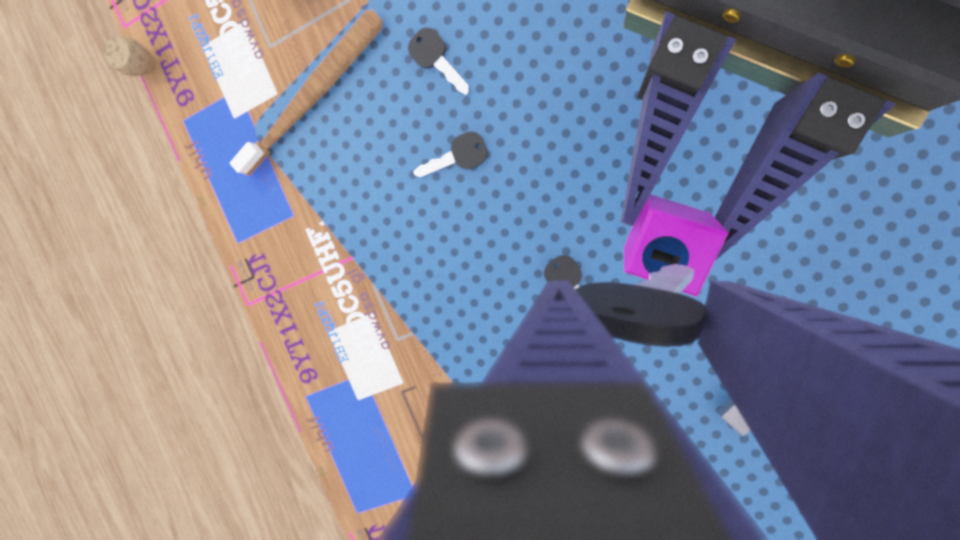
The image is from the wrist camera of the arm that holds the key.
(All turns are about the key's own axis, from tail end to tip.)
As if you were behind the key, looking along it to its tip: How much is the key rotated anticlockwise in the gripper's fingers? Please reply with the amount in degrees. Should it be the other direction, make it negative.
-3
